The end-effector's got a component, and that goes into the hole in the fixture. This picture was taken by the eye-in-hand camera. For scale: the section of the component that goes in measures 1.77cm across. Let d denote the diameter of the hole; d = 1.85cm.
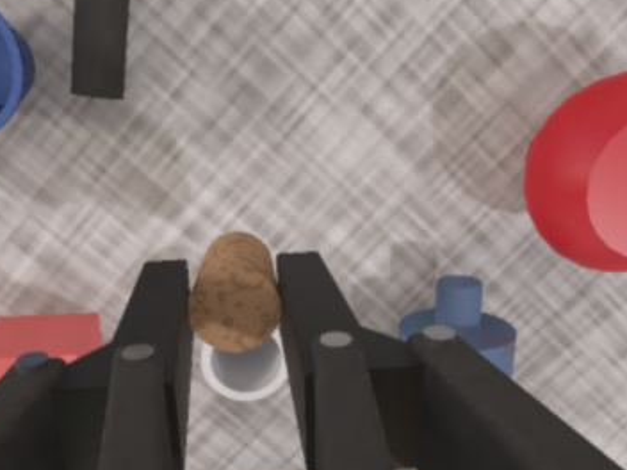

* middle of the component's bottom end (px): (238, 264)
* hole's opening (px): (246, 360)
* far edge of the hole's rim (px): (247, 392)
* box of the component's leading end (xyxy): [204, 231, 272, 296]
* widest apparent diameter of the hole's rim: 72 px
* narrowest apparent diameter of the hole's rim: 65 px
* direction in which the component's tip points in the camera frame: [0.01, -0.35, 0.94]
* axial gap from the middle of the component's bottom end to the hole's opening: 2.7 mm
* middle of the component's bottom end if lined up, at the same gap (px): (246, 364)
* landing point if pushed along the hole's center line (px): (238, 261)
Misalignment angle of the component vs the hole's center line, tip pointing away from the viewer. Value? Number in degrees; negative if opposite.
-2
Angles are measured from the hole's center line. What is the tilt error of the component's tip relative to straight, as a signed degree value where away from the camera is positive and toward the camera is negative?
-2°
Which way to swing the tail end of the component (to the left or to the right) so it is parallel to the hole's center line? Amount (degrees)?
2 deg right
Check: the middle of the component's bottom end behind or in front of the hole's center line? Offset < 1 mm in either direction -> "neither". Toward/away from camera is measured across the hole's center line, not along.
in front
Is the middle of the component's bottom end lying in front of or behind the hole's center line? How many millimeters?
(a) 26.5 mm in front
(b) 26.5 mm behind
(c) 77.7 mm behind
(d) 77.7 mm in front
a
